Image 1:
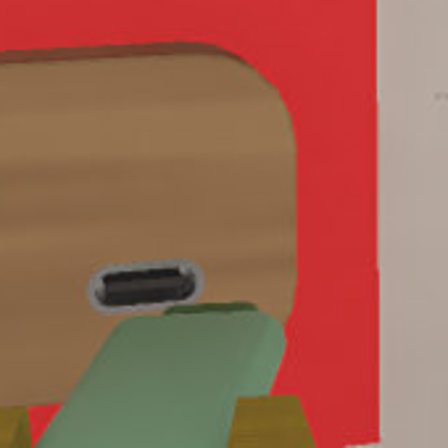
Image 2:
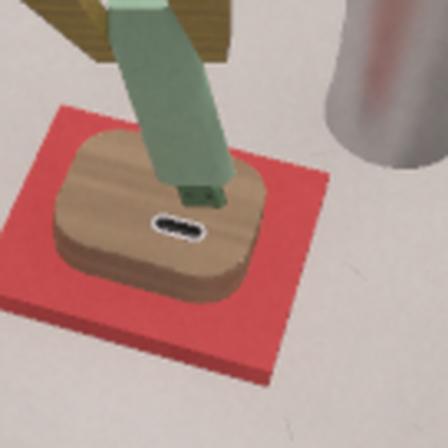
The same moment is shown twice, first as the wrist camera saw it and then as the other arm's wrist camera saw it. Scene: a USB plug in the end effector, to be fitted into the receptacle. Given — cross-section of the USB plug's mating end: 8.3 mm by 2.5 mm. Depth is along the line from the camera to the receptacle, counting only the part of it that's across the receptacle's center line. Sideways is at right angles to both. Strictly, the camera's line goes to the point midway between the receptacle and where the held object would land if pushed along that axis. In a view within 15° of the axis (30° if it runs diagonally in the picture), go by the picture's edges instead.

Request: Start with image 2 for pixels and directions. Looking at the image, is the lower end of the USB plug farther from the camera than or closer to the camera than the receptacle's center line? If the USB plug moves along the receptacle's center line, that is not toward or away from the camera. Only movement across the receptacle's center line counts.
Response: closer

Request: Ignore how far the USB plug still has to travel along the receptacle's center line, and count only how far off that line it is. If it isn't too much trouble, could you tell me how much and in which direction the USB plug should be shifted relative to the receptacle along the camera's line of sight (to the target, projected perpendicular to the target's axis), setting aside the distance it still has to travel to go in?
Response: 1 mm away from the camera

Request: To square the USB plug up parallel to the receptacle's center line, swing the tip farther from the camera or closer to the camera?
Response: farther

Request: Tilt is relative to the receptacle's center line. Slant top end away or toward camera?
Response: toward

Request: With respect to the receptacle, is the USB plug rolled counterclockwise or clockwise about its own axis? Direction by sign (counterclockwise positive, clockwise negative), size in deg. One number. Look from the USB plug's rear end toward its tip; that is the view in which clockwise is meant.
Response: 2

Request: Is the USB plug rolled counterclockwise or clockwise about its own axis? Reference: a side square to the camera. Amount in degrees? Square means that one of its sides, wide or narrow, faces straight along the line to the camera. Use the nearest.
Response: clockwise, 27°

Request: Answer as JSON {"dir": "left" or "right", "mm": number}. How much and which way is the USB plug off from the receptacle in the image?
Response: {"dir": "right", "mm": 4}

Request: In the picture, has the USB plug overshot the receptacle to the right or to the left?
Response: It has overshot to the right.

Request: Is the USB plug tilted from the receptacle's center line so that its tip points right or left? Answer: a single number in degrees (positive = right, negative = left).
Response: 17
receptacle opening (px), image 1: (146, 286)
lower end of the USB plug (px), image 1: (211, 317)
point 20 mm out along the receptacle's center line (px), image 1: (176, 350)
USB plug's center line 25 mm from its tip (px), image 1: (157, 420)
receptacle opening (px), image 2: (178, 227)
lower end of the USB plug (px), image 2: (204, 203)
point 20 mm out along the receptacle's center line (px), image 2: (186, 153)
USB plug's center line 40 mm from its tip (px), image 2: (150, 32)
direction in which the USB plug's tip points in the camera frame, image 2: [0.28, 0.71, 0.65]
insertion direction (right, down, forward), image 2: [-0.01, 0.67, 0.74]
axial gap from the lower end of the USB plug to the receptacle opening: 9 mm
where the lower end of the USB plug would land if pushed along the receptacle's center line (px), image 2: (200, 236)
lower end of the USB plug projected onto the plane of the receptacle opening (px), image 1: (195, 289)
